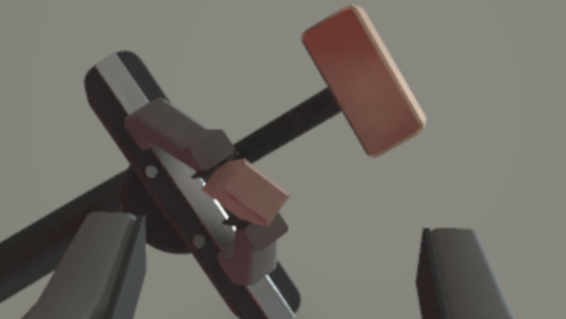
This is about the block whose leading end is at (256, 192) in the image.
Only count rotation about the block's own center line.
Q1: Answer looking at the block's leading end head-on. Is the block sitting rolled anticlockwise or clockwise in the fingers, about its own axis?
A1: Anticlockwise
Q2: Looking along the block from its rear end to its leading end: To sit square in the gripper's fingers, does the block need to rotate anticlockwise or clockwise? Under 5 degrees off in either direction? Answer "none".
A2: Anticlockwise
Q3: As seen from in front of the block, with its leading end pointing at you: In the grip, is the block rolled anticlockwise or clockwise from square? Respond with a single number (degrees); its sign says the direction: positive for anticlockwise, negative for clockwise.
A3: +19
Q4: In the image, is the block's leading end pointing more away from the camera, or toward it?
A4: Toward
